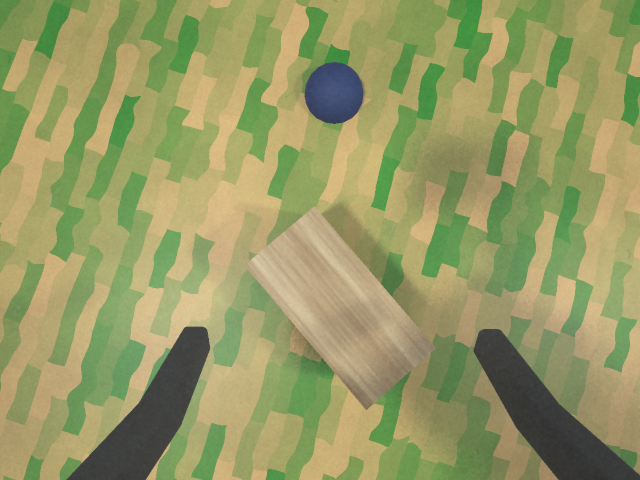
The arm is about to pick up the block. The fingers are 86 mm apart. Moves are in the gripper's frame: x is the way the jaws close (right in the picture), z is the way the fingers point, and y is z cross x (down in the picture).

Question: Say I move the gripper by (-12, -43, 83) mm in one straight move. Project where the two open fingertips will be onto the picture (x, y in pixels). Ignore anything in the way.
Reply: (220, 148) and (400, 151)

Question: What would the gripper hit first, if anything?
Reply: Nothing
